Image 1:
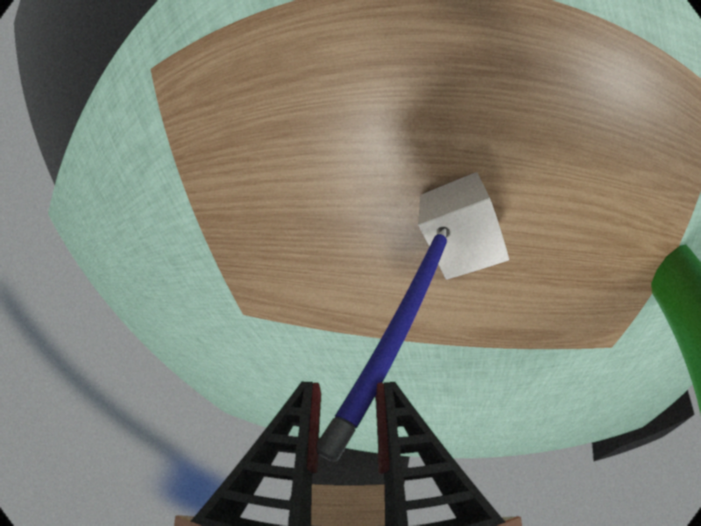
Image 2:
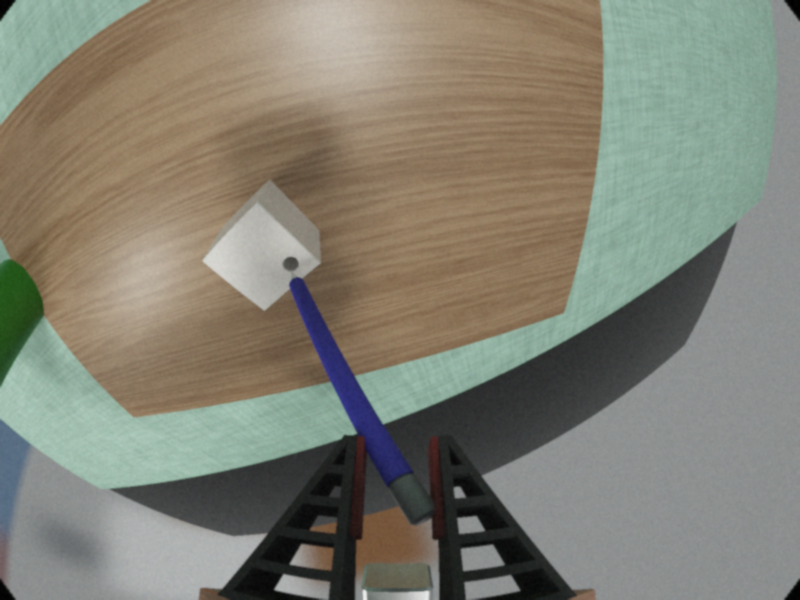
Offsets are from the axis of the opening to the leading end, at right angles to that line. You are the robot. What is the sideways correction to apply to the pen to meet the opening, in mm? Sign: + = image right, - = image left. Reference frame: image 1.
-1.3 mm
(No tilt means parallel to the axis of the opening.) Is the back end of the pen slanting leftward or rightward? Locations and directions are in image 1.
It slants leftward.
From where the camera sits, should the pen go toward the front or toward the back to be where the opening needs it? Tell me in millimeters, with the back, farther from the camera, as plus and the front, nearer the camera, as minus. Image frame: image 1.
+3.8 mm
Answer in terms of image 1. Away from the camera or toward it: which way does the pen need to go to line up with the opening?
away
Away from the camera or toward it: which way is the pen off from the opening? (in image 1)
toward
